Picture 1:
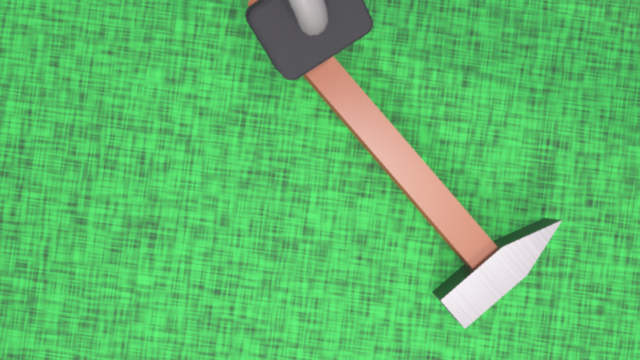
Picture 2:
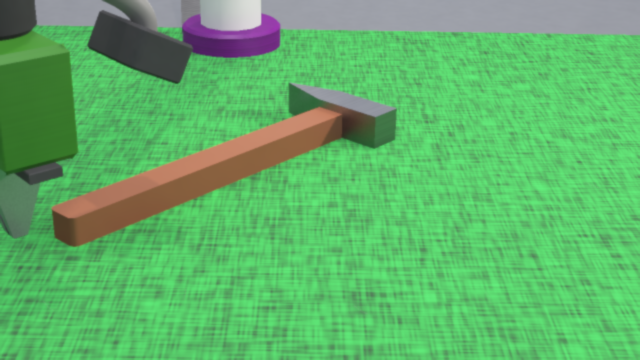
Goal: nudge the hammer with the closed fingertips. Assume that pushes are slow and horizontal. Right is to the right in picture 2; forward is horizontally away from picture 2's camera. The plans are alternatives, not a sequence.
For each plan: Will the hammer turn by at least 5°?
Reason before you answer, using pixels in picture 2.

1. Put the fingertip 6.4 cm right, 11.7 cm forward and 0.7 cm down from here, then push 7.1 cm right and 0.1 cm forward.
Center of mass: (328, 122)
Path: (164, 162) to (272, 163)
Looking along the push, its line passes 5.9 cm right of the center of mass.
Pushing on the right turns it counterclockwise.
Answer: Yes

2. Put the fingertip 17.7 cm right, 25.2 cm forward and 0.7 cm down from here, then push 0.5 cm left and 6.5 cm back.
Center of mass: (328, 122)
Path: (334, 96) to (328, 126)
The line of the push goes through the center of mass.
That leaves almost no lever to turn it.
Answer: No
